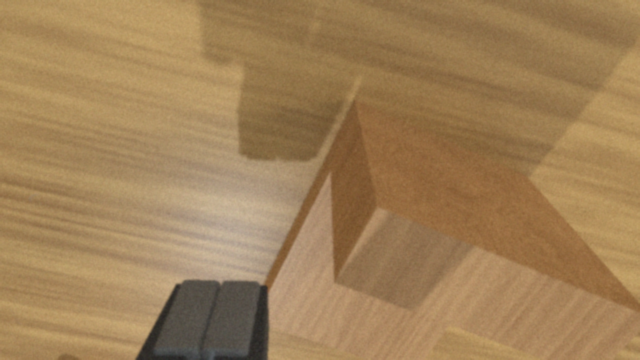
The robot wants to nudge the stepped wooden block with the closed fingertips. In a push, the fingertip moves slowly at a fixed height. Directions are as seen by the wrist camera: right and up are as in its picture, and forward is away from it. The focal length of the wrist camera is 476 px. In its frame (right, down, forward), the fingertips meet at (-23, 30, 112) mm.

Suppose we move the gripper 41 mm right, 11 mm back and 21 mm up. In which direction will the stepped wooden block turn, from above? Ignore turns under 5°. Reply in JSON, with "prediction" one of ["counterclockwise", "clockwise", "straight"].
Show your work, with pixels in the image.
The push goes from (223, 307) to (404, 221).
In the image, it goes mostly right.
The center of mass is at (414, 243). Projected to the push's height, it's at (429, 293).
The push's line passes above the center of mass.
Pushing right, above the center of mass, turns it clockwise.
Answer: {"prediction": "clockwise"}
